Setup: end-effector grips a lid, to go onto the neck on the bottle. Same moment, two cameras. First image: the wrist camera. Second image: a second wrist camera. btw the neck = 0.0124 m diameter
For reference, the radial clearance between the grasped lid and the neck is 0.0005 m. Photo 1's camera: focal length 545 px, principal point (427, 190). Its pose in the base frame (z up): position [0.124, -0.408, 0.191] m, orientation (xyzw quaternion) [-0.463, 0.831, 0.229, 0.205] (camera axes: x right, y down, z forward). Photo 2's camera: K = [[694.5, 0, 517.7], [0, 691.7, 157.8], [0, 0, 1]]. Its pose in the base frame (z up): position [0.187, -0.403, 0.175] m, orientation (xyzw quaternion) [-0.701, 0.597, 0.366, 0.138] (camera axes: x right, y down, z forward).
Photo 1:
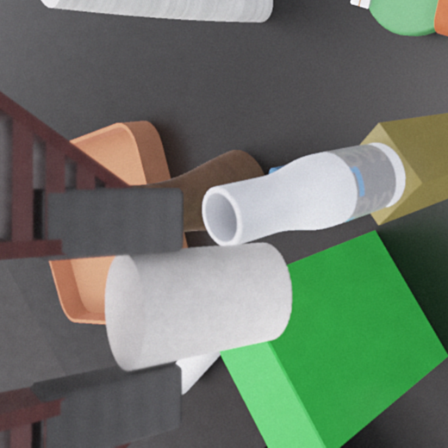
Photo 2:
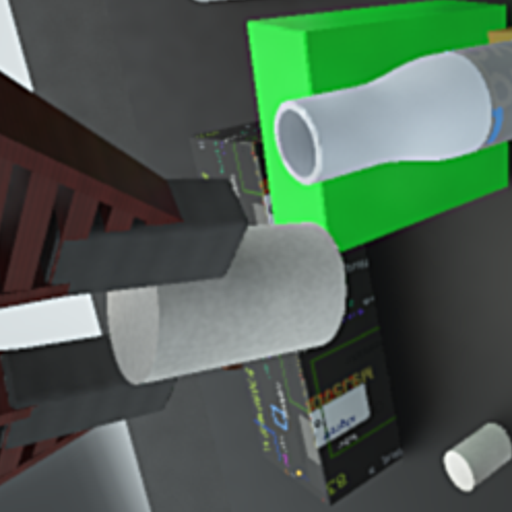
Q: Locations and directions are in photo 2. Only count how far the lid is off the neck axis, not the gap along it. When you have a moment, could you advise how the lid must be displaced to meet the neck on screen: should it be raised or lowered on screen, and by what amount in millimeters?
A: Raised, 19.6 mm

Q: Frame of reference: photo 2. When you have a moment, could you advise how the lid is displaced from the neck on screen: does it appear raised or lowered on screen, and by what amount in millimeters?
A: Lowered, 19.6 mm

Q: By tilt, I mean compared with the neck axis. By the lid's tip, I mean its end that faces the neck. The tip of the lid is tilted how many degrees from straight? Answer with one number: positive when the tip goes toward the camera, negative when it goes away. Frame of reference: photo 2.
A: -4°

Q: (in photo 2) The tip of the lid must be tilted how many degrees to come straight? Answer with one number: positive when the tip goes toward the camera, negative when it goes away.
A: +4°

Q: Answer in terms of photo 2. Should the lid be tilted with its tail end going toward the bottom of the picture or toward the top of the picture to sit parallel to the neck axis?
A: down

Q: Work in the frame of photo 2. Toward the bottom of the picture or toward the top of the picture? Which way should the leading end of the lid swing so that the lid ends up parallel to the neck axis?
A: up
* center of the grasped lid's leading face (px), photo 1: (266, 290)
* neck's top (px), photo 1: (220, 217)
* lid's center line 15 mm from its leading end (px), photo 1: (181, 302)
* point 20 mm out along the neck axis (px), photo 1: (118, 245)
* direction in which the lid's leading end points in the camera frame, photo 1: [0.69, 0.00, 0.73]
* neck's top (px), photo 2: (296, 143)
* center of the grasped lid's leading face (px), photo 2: (313, 283)
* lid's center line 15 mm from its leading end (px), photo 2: (205, 298)
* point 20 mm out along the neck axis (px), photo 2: (150, 181)
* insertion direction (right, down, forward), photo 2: [0.68, -0.24, 0.69]
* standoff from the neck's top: 3.8 mm
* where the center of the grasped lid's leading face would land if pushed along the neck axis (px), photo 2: (336, 273)
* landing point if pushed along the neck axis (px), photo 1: (282, 283)
